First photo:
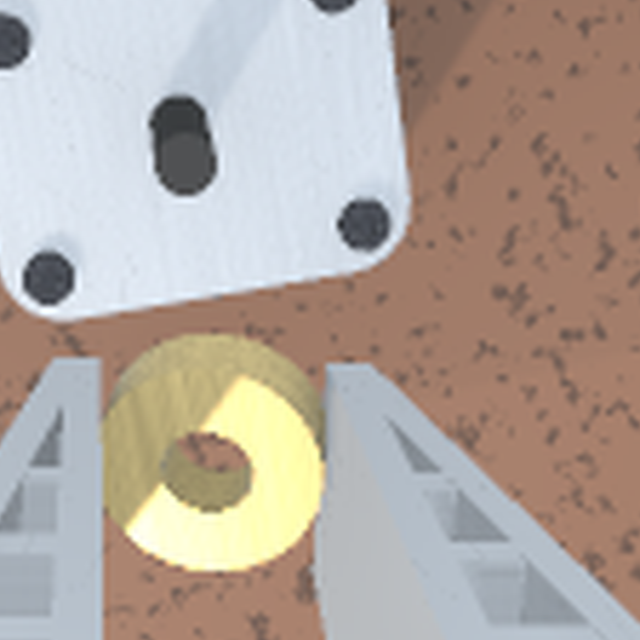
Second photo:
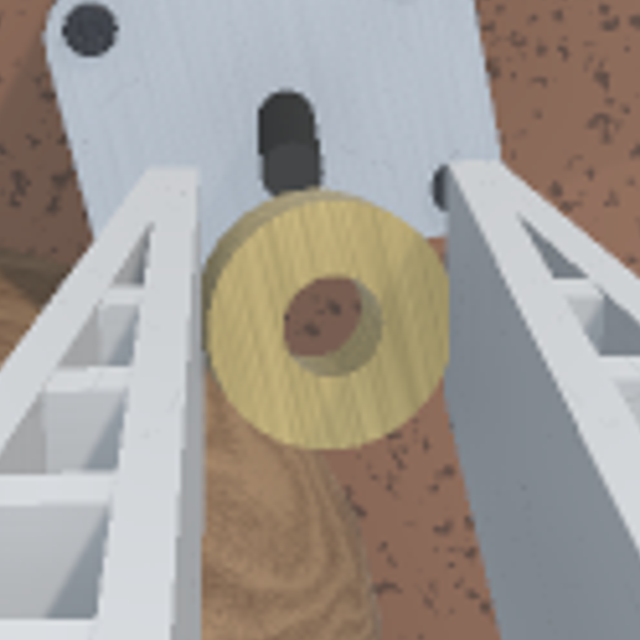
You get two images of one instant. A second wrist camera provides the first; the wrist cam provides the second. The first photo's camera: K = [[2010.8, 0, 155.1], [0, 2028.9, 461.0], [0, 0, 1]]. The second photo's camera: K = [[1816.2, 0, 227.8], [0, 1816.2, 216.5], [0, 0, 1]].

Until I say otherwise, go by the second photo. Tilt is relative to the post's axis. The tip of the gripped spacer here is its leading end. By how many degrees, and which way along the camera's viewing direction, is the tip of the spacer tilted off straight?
9° away from the camera
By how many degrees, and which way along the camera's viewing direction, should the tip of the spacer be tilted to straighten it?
9° toward the camera
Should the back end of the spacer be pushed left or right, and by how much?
Left, 12°
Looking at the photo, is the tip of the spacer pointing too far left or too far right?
It's pointing too far left.
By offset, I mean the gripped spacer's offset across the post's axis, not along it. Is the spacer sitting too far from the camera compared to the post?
No
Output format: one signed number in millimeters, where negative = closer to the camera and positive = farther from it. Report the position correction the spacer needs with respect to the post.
7.8
